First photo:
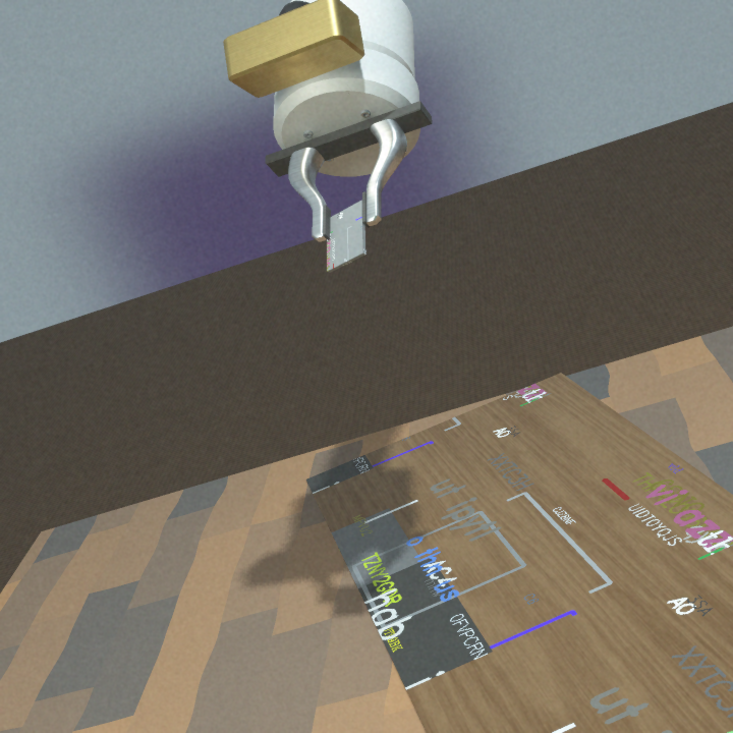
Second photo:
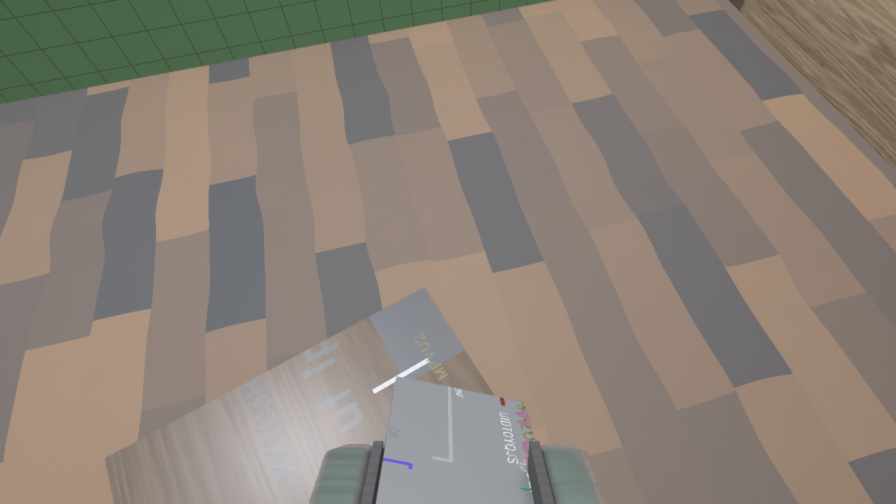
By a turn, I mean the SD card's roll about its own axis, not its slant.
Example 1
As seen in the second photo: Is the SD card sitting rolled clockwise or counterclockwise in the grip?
clockwise

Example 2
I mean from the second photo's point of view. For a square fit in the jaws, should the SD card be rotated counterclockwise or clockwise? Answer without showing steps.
counterclockwise

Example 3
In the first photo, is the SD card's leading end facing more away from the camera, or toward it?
toward

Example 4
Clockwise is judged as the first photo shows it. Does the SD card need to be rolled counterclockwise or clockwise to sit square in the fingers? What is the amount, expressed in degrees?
clockwise, 13 deg
